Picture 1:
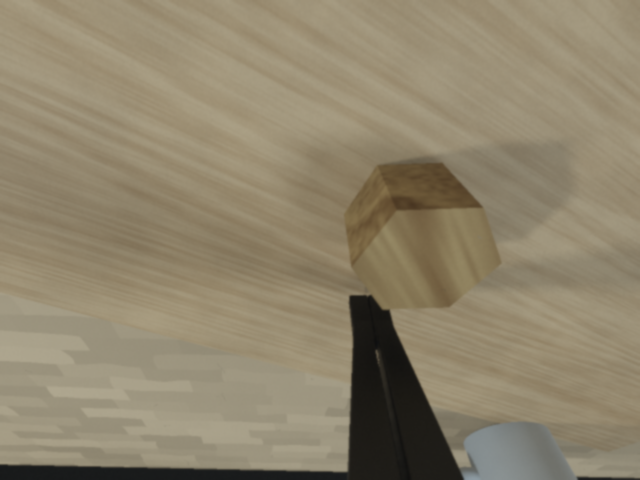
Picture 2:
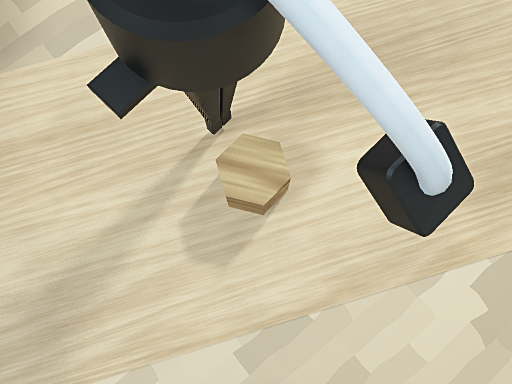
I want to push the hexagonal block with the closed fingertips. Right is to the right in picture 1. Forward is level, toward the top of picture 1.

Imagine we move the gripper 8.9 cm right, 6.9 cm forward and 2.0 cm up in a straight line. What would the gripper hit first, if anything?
The hexagonal block
